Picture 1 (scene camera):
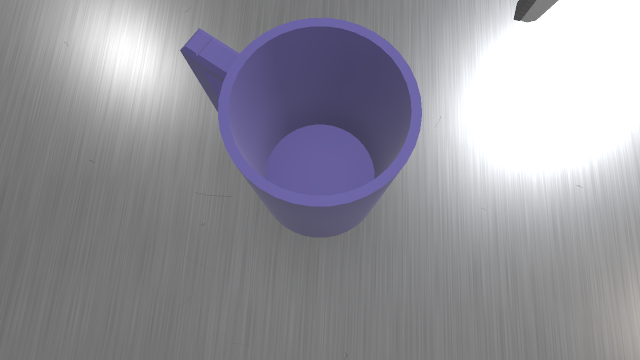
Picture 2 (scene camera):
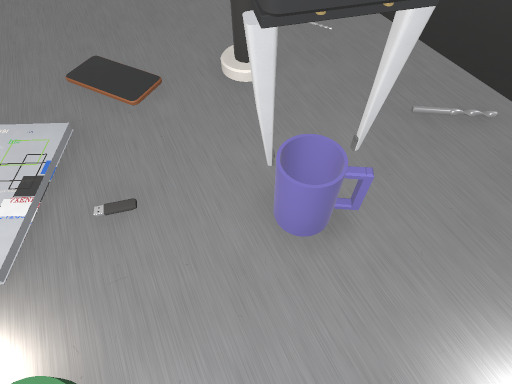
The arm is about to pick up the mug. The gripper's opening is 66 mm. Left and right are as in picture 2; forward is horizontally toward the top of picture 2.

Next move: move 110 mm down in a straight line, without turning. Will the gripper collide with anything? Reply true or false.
true
